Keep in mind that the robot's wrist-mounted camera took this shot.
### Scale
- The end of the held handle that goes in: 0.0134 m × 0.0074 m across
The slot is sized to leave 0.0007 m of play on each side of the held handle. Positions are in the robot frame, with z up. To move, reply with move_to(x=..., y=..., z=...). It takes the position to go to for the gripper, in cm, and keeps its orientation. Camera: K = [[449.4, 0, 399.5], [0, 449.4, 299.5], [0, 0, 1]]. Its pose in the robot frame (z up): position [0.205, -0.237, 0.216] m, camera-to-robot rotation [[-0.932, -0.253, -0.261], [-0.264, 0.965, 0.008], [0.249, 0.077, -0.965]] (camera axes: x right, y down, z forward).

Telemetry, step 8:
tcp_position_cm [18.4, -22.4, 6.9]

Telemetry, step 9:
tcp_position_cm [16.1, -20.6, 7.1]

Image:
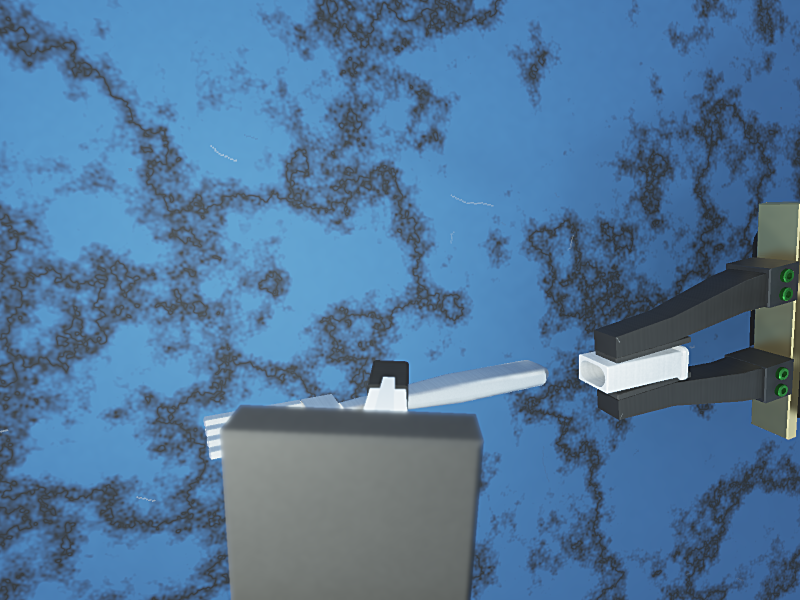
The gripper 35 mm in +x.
move_to(x=19.6, y=-20.6, z=7.1)
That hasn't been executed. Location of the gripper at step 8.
[18.4, -22.4, 6.9]
